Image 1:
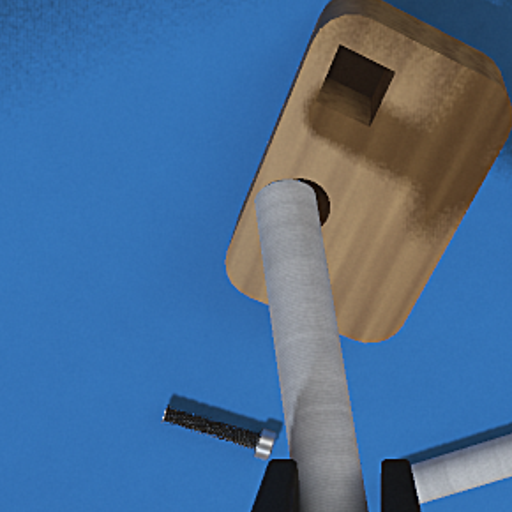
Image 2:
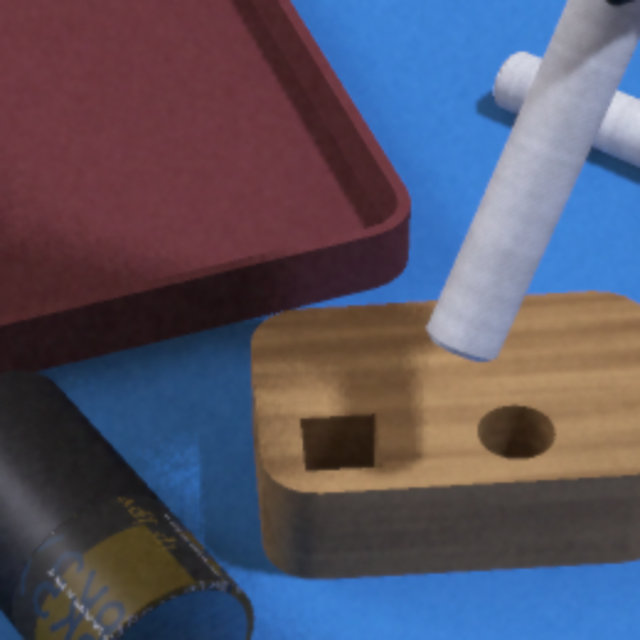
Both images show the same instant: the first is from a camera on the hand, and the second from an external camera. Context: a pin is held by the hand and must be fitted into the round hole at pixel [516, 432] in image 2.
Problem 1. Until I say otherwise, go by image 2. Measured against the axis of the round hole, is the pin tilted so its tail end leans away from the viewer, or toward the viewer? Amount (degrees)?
Away, 28°
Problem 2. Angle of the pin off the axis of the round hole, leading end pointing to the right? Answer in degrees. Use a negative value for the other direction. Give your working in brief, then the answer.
Leading end at (459, 348)
50 mm back along its center line: (587, 57)
If it were straight, that would be at (475, 95)
The difference has a component of 109.7 px to the right
At about 6.73 px/mm, that's 109.7 / 6.73 = 16.3 mm
Its tail end leans asin(16.3 / 50) = 19° that way, so its leading end points to the left
Answer: -19
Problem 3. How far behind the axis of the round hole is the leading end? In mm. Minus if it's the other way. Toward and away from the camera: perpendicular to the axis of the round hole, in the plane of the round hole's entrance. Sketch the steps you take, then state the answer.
Image 2: leading end at (459, 348), round hole at (516, 432)
Image 1: leading end at (284, 195), round hole at (301, 206)
Let g be the gap along the axis, d the offset away from image 2's camera, and s the offset to the right in image 2
s ≈ -10.4 mm
In image 2 it looks 12.9 mm out along the axis: 0.72 g + 0.69 d + 0.01 s = 12.9
In image 1 it looks -3.8 mm across the axis (right is positive): 0.92 d - 0.39 s = -3.8
Solving: g = 26.2 mm, d = -8.5 mm
Answer: -8.5
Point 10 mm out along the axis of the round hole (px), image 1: (298, 224)
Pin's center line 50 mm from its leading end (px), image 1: (319, 420)
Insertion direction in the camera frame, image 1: [0.00, -0.60, 0.80]
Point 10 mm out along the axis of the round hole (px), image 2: (520, 389)
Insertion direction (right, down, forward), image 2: [0.07, 0.68, 0.73]
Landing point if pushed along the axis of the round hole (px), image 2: (452, 462)
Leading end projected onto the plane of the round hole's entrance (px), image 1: (295, 149)
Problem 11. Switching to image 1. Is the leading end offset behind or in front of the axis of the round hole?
In front
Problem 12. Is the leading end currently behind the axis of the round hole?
No
